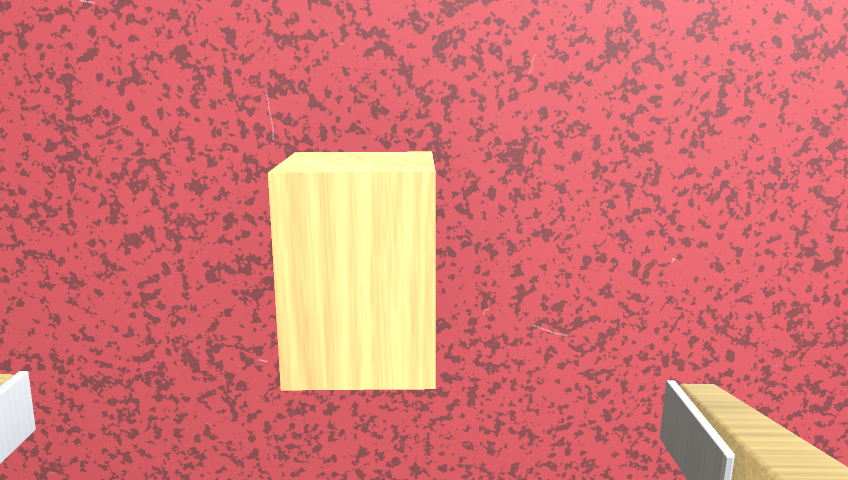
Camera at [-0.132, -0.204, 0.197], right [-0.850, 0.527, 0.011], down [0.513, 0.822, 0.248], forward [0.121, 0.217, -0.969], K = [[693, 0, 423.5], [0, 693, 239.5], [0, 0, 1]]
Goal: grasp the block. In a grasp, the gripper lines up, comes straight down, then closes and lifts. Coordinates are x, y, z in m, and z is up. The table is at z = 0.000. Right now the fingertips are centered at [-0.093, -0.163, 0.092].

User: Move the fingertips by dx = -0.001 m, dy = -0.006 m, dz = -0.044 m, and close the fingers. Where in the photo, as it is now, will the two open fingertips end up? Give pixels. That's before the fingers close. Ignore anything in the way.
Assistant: [124, 285] and [588, 292]

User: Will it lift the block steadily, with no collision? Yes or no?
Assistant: No

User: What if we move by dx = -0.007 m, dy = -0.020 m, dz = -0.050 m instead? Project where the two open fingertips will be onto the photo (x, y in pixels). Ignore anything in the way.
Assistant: [118, 214] and [576, 223]

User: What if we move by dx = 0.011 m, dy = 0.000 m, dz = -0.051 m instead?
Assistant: [112, 321] and [550, 328]

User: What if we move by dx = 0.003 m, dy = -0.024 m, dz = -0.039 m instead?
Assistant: [47, 235] and [538, 244]

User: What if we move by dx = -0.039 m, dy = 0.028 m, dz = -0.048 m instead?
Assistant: [350, 315] and [792, 322]

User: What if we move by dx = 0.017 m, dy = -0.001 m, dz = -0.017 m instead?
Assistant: [4, 397] and [549, 404]
